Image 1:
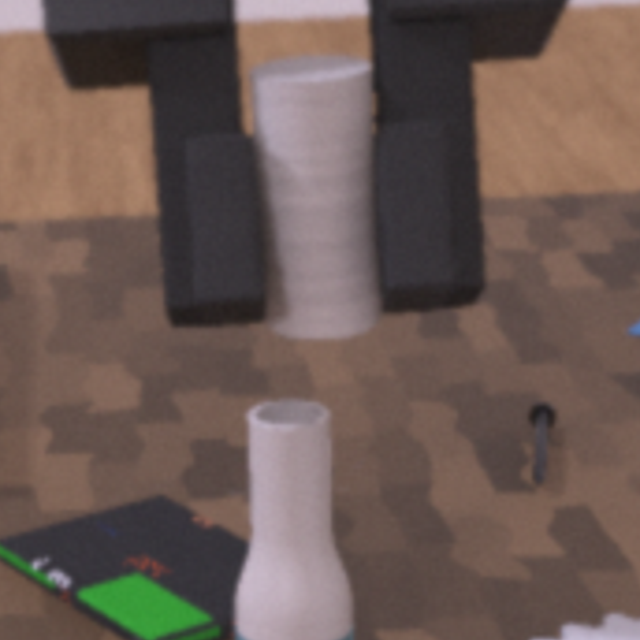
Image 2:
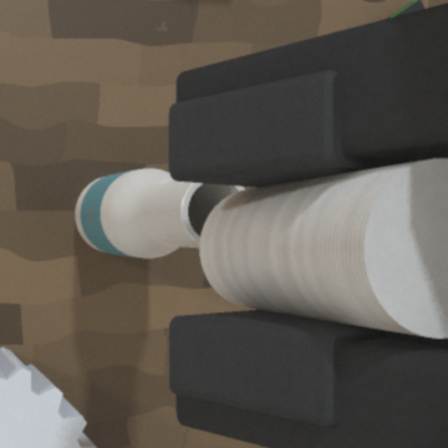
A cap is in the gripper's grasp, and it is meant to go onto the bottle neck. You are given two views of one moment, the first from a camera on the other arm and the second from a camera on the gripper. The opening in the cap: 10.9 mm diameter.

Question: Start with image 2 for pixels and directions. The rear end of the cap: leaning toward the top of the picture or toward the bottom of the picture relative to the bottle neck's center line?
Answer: Up

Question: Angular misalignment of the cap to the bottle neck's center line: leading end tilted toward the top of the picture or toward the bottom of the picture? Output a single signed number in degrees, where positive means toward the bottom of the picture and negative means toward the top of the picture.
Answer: 2.0

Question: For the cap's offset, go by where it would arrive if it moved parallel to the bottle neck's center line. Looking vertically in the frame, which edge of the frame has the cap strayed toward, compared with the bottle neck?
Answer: The bottom edge

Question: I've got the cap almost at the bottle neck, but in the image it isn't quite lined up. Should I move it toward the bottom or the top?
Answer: top

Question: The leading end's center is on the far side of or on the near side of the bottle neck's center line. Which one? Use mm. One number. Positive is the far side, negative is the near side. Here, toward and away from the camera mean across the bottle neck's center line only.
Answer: -0.8
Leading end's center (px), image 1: (324, 322)
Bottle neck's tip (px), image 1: (288, 413)
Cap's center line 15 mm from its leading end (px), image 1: (317, 197)
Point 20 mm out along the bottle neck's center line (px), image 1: (284, 252)
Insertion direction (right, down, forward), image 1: [0.03, 0.86, 0.50]
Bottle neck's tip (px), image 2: (217, 211)
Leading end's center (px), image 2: (253, 248)
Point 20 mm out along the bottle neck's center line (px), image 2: (301, 208)
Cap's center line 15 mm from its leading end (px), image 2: (330, 248)
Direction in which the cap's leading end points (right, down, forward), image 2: [-0.22, 0.00, 0.98]
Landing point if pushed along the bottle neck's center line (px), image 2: (210, 245)
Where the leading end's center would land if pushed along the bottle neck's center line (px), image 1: (325, 414)
